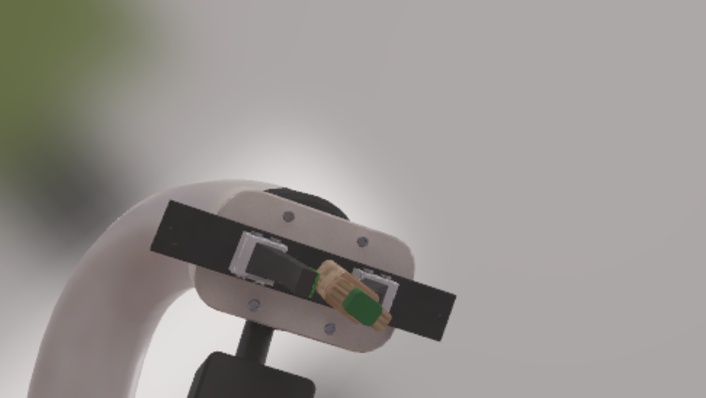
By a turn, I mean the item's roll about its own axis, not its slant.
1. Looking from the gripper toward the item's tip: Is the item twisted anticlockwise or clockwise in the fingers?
anticlockwise

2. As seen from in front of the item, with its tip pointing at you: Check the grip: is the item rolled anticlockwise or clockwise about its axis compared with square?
clockwise

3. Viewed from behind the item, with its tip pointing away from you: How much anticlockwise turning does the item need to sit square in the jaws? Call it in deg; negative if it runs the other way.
-18

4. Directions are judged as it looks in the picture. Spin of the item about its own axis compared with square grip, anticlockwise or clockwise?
clockwise
